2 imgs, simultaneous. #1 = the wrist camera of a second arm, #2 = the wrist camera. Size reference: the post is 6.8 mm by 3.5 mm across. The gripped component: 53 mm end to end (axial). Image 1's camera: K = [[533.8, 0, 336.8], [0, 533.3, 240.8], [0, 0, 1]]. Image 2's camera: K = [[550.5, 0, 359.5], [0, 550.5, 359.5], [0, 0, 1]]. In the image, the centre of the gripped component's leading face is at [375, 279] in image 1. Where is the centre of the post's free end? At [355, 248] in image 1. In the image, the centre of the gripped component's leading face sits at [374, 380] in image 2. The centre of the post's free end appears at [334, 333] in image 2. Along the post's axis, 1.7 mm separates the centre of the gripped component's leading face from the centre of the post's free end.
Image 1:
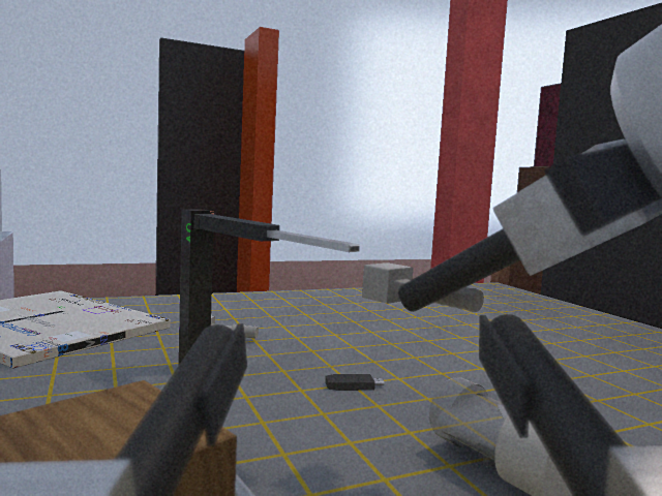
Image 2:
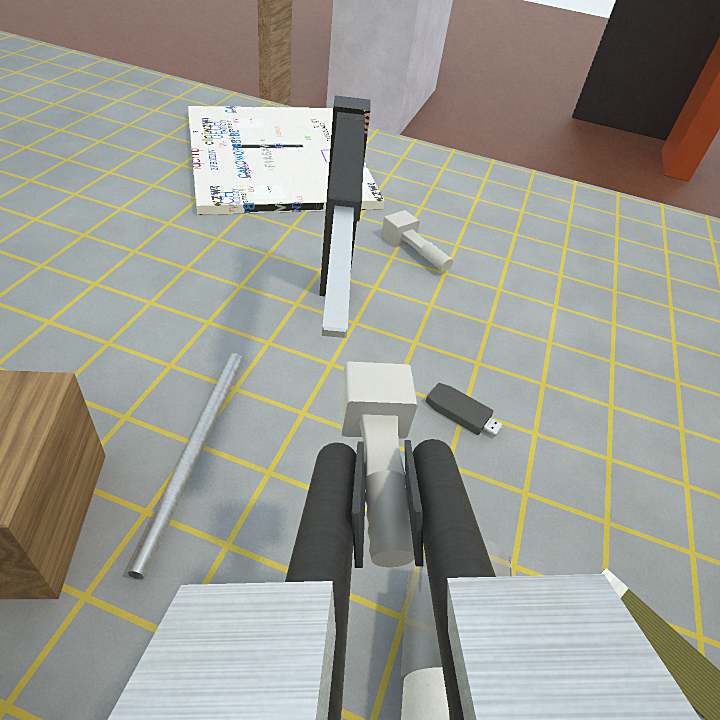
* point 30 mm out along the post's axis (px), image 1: [406, 257]
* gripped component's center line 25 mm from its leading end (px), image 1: [419, 288]
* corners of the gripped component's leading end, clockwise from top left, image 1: [363, 264], [388, 262], [385, 293], [361, 297]
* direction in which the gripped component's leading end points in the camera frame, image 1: [-0.74, -0.12, 0.67]
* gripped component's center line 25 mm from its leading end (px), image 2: [381, 452]
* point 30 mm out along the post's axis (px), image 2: [327, 421]
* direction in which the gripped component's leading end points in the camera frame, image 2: [-0.06, -0.72, 0.69]
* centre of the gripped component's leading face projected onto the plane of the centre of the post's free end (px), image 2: [374, 376]
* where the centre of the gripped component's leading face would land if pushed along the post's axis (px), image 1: [372, 279]
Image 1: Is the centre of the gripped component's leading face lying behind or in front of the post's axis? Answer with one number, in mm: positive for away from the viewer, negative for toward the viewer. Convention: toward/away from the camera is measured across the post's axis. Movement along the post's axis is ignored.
+15.8
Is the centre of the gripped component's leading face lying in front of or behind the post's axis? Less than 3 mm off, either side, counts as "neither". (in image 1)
behind
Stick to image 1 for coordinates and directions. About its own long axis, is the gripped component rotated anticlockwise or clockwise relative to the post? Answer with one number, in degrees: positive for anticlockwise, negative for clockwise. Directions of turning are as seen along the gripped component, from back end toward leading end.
-1
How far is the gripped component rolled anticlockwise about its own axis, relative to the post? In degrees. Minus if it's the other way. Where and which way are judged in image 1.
-1
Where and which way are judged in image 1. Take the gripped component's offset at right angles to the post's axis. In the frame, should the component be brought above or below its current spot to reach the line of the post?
Above
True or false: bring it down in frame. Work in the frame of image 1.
False
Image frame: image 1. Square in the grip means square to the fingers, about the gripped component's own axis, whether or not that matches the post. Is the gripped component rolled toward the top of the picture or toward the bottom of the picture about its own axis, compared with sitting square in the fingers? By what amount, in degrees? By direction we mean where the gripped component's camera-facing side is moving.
up, 11°
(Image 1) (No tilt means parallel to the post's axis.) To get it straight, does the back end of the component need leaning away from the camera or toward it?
Toward the camera
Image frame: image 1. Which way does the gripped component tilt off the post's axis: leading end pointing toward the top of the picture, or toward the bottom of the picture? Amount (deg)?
down, 1°
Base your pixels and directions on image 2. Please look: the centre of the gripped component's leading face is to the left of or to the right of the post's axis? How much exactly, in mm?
right, 11.6 mm
